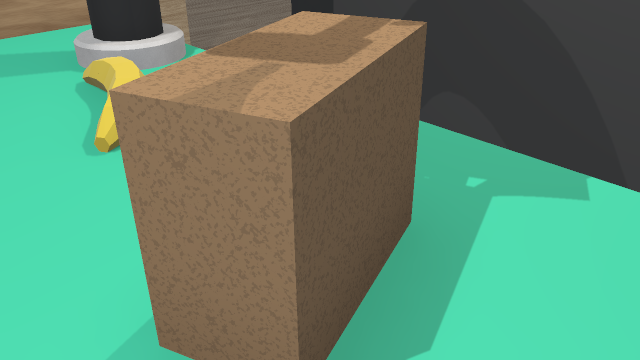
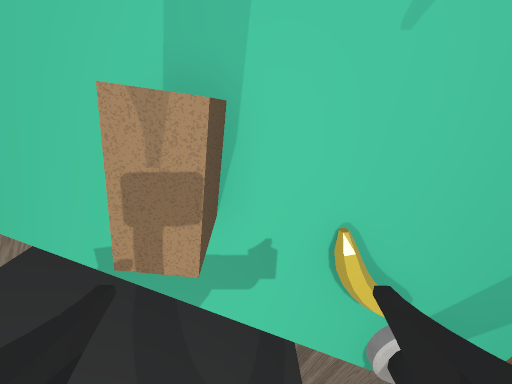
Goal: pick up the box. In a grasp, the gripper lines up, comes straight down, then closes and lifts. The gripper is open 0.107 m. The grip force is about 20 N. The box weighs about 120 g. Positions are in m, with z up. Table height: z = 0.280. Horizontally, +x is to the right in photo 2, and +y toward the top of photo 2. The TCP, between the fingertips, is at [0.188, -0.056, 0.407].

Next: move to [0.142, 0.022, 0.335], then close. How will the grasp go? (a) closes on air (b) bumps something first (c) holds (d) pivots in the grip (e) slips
c

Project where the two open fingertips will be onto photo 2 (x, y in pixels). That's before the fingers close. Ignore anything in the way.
[72, 88] and [259, 94]

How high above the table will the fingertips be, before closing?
0.055 m
